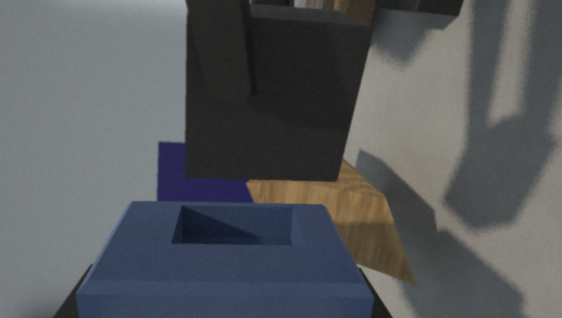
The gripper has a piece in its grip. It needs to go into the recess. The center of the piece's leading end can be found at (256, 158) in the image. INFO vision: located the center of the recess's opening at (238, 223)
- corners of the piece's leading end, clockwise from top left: (189, 138), (311, 142), (333, 181), (187, 178)
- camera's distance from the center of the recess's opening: 11.2 cm
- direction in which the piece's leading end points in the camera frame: [-0.08, 0.86, 0.50]
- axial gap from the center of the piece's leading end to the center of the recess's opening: 23.4 mm
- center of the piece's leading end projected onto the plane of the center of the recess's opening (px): (252, 243)
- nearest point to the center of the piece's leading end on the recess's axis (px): (240, 145)
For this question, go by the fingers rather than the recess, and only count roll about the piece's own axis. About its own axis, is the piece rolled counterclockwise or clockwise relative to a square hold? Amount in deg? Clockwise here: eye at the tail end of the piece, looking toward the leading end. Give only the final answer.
counterclockwise, 25.6 degrees
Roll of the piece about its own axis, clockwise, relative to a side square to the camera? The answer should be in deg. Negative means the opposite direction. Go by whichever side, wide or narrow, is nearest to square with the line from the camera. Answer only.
-10.2
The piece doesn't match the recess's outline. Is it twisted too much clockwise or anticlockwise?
anticlockwise
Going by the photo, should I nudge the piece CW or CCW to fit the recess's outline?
Nudge it 4.3° CW.
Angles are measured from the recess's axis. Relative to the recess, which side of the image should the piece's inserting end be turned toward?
Right
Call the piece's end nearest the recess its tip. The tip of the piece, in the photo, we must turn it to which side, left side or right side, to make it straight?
right
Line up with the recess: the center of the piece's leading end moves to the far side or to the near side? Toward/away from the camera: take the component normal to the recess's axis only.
far side
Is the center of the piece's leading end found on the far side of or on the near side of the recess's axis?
near side
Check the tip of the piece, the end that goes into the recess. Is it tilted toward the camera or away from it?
Away from it
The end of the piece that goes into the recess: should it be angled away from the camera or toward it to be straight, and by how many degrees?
Toward the camera, 8.9°
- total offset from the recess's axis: 11.3 mm
